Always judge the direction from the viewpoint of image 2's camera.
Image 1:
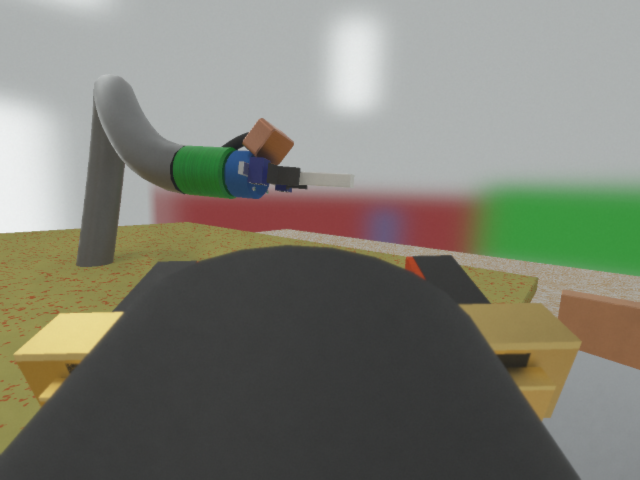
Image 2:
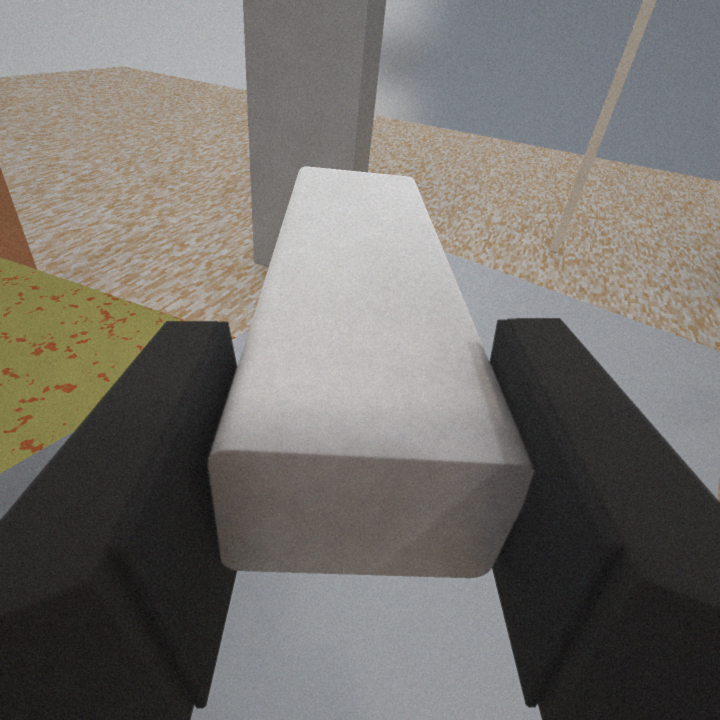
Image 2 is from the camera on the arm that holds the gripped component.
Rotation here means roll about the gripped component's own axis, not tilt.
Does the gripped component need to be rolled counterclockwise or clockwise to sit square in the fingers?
Counterclockwise
